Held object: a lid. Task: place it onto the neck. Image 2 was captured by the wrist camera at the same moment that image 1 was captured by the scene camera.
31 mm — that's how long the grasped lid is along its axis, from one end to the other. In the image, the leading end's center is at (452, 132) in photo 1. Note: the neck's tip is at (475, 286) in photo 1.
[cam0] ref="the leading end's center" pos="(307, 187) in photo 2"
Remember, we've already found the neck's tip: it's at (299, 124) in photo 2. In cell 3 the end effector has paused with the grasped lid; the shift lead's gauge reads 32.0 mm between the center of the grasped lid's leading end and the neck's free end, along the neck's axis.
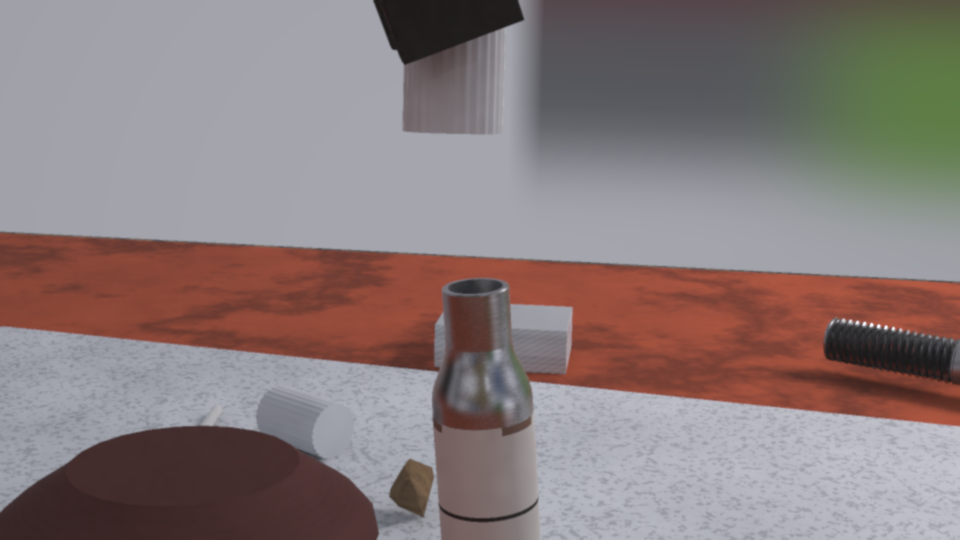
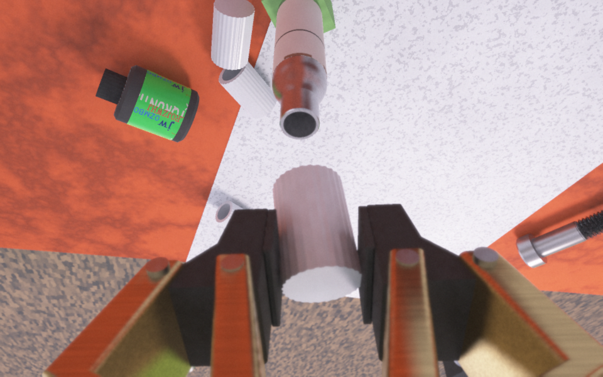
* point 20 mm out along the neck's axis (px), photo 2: (299, 165)
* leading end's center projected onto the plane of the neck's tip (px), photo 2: (306, 119)
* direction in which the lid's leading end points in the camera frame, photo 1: [-0.03, 0.99, 0.13]
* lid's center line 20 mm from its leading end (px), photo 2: (316, 247)

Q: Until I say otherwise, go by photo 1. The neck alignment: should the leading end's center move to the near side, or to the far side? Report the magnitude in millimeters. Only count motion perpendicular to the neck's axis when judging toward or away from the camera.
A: near side, 2.0 mm

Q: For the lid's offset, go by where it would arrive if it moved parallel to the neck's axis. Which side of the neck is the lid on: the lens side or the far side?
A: the far side
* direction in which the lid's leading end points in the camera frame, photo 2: [-0.11, -0.78, 0.61]
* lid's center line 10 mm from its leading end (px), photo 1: (453, 82)

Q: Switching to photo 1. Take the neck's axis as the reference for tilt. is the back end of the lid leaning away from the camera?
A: yes

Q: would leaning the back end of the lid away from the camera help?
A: no
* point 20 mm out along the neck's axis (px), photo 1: (469, 191)
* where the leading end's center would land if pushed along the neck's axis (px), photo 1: (462, 284)

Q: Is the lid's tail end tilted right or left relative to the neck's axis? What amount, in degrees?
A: right, 5°

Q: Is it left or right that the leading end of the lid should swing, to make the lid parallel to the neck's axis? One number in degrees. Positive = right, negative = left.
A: +5
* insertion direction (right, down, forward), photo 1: [0.06, 0.97, 0.24]

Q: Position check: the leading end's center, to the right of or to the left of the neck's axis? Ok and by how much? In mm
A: left, 2.6 mm
